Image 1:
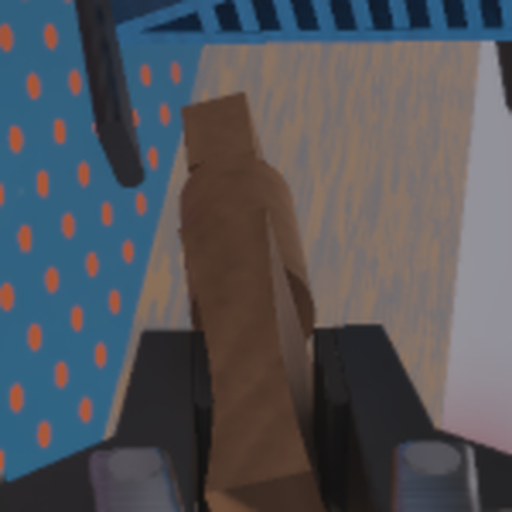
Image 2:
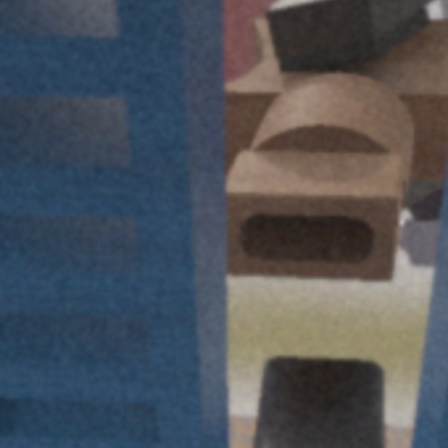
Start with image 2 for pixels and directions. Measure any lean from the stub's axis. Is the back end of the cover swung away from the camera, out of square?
Yes

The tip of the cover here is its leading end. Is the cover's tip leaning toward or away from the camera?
It's leaning toward the camera.

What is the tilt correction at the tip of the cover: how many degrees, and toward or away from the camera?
4° away from the camera

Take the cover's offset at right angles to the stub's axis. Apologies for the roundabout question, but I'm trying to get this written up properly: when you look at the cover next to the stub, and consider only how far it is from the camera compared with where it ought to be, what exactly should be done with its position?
Move it farther from the camera

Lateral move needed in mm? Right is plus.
2.5 mm

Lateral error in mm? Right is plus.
-2.5 mm

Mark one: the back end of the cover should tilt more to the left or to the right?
left

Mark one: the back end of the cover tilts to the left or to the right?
right
